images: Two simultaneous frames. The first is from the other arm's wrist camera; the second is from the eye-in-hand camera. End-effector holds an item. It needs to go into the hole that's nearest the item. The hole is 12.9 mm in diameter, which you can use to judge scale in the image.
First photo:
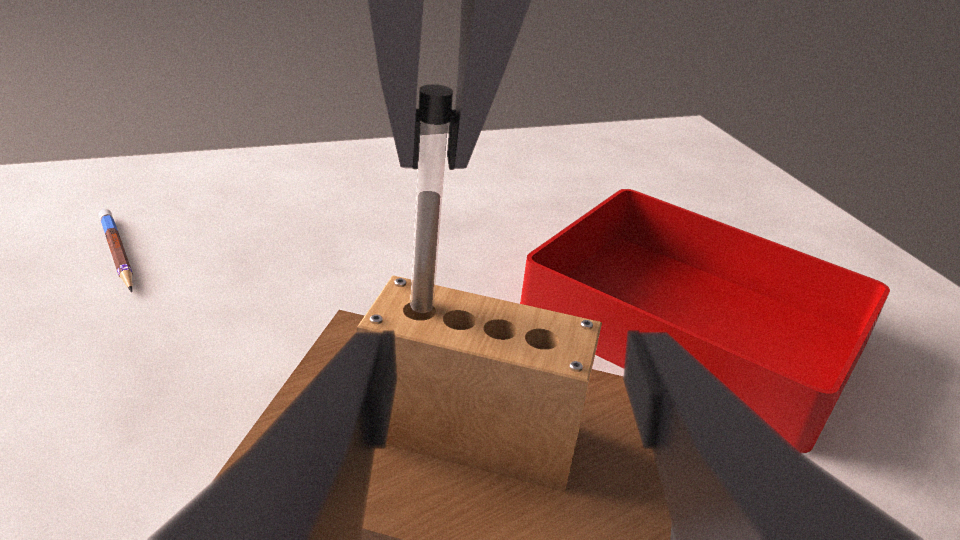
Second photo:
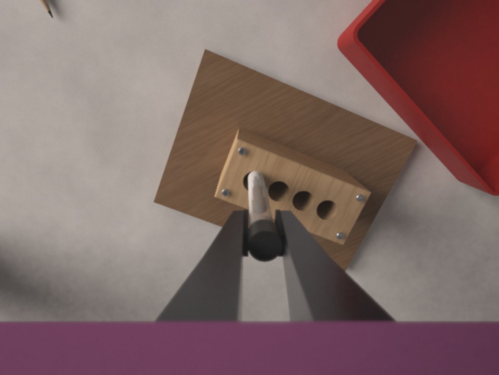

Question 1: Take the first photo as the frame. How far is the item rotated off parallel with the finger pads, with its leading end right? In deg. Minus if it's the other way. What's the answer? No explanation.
-0.9
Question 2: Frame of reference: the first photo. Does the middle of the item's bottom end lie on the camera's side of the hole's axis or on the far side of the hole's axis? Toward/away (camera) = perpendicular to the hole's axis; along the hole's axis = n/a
far side
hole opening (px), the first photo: (419, 310)
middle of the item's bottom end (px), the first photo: (422, 306)
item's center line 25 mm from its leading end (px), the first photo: (425, 252)
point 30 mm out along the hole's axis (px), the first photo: (423, 244)
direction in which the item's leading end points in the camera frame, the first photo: [-0.09, 0.84, 0.53]
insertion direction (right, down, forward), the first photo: [-0.09, 0.84, 0.54]
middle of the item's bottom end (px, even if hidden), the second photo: (255, 178)
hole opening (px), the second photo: (253, 181)
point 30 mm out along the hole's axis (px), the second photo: (255, 198)
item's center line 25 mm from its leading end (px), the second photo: (257, 190)
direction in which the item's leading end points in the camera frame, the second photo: [-0.02, -0.28, 0.96]
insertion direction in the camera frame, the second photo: [-0.01, -0.28, 0.96]
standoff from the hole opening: 0 mm
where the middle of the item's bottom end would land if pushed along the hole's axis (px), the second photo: (255, 178)
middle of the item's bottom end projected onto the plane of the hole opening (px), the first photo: (422, 307)
